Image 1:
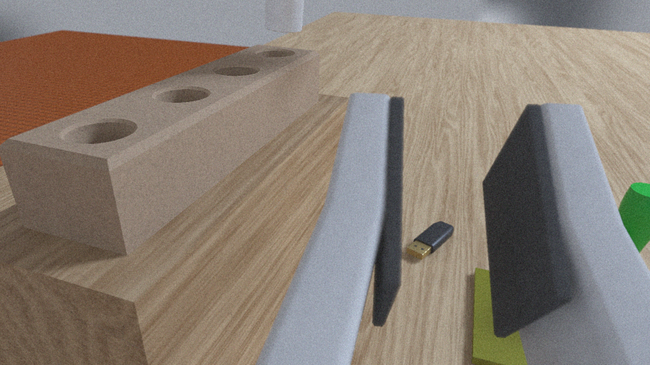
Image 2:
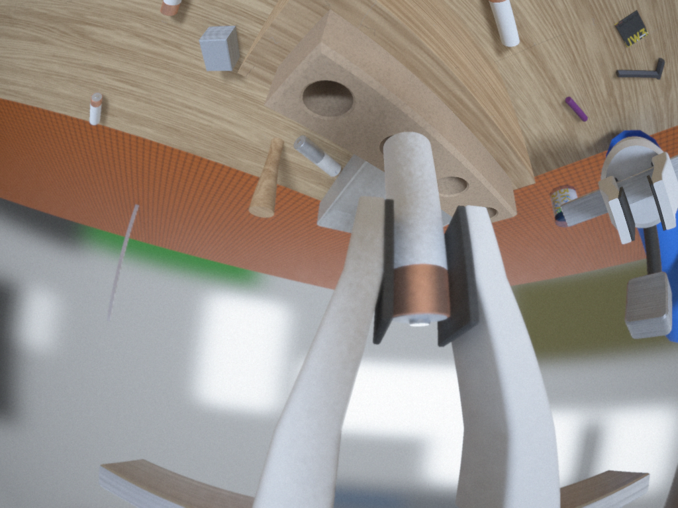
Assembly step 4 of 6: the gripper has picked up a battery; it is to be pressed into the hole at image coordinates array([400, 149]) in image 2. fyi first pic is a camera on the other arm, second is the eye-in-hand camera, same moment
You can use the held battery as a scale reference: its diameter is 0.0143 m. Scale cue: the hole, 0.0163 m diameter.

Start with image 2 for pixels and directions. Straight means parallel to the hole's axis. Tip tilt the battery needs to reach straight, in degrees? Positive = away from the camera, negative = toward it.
-3°
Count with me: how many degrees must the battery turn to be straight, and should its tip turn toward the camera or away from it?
3 degrees, toward the camera.
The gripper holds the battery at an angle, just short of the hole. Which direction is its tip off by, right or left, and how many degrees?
Left, 4 degrees
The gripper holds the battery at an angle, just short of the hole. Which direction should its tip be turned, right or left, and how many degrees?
Right, 4 degrees
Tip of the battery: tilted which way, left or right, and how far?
4° to the left
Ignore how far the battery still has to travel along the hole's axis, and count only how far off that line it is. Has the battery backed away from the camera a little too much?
No
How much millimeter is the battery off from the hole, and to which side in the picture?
2.1 mm to the right
